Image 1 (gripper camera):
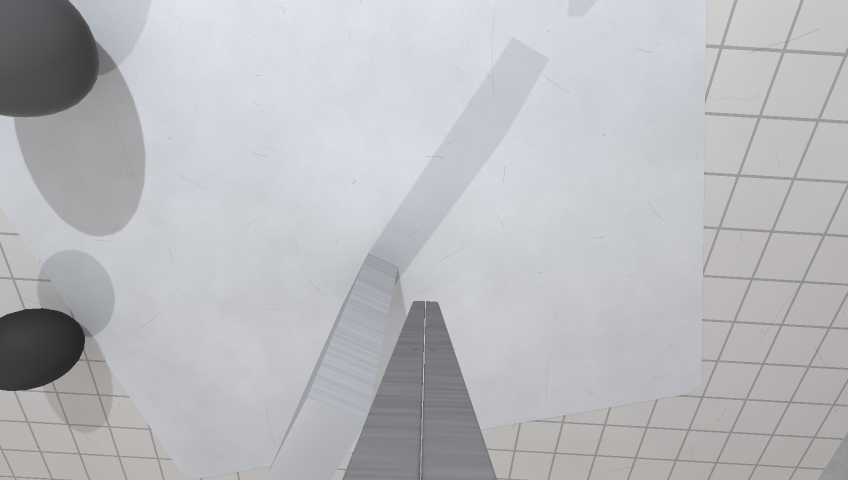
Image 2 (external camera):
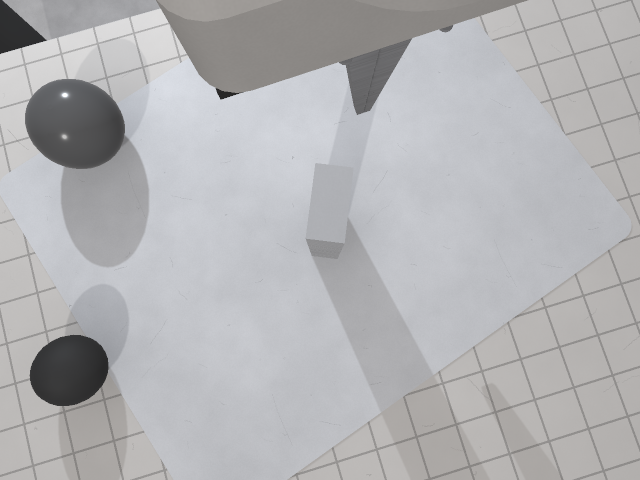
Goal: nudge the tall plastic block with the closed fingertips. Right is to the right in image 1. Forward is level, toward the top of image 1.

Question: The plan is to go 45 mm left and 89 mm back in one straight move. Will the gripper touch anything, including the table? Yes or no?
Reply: Yes
